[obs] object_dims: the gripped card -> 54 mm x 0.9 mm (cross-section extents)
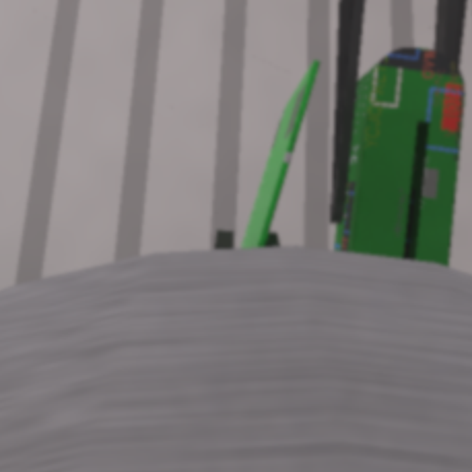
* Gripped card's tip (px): (245, 238)
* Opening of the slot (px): (409, 256)
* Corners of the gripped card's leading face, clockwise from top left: (280, 117), (285, 118), (209, 365), (204, 364)
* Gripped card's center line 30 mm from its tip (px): (248, 244)
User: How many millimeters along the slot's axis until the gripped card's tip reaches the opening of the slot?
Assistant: Hard to tell when looking along the axis: probably 0 to 18 mm. A look from the side would settle it.
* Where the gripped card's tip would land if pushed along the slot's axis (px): (245, 237)
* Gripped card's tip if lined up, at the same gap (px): (410, 256)
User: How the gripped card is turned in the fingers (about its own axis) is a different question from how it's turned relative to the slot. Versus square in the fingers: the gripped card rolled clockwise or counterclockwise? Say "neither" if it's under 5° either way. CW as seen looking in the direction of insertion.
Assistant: Clockwise
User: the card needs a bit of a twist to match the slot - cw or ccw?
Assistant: ccw
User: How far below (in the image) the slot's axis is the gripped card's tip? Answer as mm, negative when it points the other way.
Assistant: -3.7
